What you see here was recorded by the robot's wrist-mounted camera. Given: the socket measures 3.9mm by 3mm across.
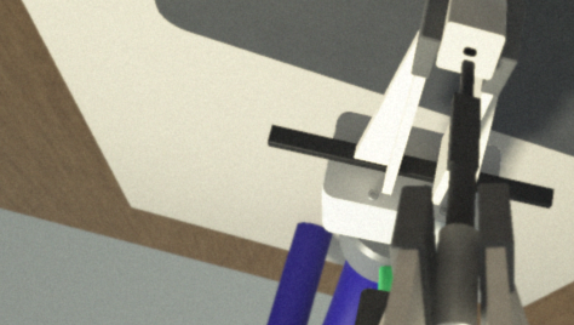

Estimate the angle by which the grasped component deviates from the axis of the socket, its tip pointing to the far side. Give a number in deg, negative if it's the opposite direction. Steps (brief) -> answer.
If it were straight, the grasped component would be seen about 37° from end-on
It's seen about 38° from end-on
Its back end leans 38 - 37 = 1° to the far side, so its tip points to the near side
Final answer: -1
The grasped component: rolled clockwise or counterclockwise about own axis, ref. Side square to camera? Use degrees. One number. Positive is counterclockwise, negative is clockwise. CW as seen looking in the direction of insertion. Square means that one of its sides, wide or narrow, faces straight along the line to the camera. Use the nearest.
-12
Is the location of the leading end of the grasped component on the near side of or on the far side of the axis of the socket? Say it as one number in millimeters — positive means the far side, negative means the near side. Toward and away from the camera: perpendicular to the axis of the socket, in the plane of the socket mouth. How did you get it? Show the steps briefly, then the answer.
Tip at (468, 63), socket at (470, 52)
Gap along the axis ≈ 10.9 mm
Pushed straight in, it lands at (470, 38)
Its miss has a component of 13.8 px to the near side
Scale that way ≈ 3.14 px/mm
Offset = 13.8 / 3.14 = 4.4 mm
Final answer: -4.4
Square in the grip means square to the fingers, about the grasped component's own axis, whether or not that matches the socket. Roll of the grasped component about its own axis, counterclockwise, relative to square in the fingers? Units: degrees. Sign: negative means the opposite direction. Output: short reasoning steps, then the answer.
Across its tip, its midline runs from (461, 62) to (474, 65)
Square in the fingers, that would run from (461, 63) to (475, 63)
So it's rolled about 17° clockwise
Final answer: -17
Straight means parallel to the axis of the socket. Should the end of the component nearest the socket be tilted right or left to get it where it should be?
right
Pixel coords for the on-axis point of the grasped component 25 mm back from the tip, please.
(464, 132)
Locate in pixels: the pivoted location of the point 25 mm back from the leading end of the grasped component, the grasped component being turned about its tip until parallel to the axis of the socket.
(461, 130)
